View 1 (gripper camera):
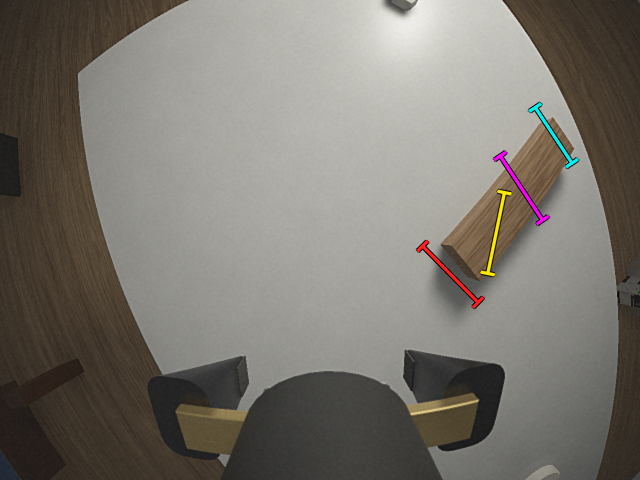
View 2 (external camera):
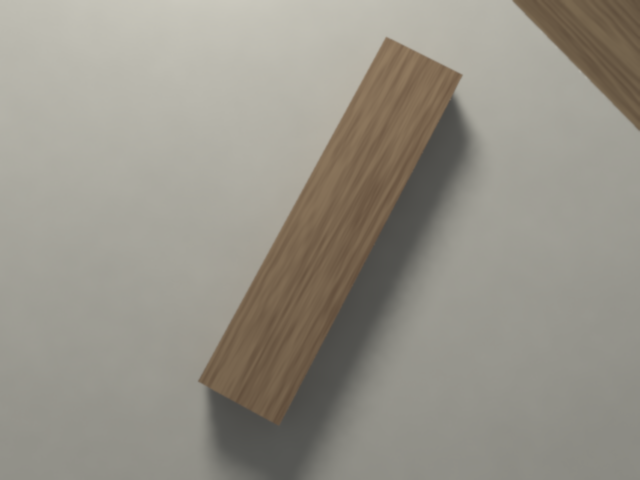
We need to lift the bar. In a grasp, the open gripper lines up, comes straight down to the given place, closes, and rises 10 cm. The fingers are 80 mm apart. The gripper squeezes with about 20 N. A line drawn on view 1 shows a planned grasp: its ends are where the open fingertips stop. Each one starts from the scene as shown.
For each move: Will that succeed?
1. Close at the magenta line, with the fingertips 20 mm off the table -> Yes.
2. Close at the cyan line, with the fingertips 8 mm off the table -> Yes.
